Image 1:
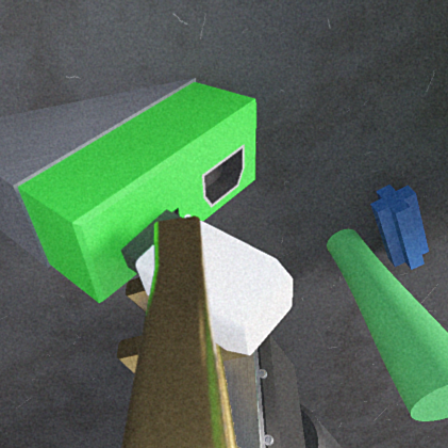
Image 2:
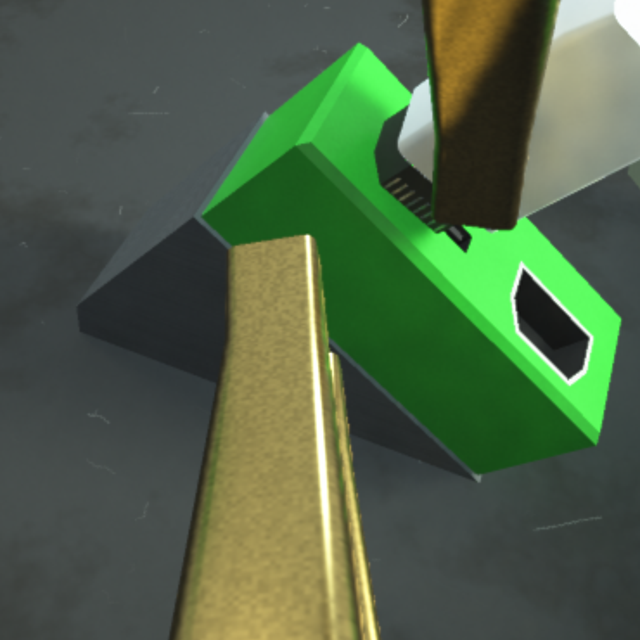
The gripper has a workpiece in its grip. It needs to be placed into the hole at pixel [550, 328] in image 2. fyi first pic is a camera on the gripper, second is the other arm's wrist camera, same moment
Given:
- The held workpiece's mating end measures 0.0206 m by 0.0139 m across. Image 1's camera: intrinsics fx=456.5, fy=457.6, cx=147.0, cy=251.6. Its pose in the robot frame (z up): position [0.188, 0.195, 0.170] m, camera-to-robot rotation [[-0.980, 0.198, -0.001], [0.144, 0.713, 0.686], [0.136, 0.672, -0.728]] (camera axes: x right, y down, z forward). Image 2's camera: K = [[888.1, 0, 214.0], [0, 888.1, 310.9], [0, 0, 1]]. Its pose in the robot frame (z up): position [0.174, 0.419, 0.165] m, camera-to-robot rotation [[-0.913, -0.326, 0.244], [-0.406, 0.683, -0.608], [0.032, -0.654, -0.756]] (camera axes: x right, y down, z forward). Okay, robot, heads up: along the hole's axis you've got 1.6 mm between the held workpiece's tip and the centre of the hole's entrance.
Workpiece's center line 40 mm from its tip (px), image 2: (620, 59)
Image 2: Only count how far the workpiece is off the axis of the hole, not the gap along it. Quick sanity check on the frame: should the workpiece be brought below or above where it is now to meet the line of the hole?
Below
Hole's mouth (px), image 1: (224, 178)
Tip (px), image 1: (148, 243)
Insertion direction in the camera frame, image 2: [-0.56, 0.34, 0.75]
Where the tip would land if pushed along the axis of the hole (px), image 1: (145, 241)
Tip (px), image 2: (415, 183)
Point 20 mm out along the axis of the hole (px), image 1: (271, 198)
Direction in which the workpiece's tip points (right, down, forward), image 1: [-0.69, -0.43, 0.59]
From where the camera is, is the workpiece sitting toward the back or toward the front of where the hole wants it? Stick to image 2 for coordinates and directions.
front
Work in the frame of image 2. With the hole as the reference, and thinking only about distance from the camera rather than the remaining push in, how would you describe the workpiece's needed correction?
Further from the camera
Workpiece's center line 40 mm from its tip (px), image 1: (250, 305)
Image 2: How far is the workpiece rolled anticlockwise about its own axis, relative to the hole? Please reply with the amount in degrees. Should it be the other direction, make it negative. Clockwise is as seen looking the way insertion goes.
7
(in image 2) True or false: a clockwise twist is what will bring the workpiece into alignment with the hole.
True
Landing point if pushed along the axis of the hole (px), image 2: (409, 187)
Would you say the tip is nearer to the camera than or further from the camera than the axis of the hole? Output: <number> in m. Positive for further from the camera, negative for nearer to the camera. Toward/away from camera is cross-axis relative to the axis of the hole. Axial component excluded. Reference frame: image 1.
-0.0256
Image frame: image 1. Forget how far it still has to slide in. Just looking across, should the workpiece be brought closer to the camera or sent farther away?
farther away
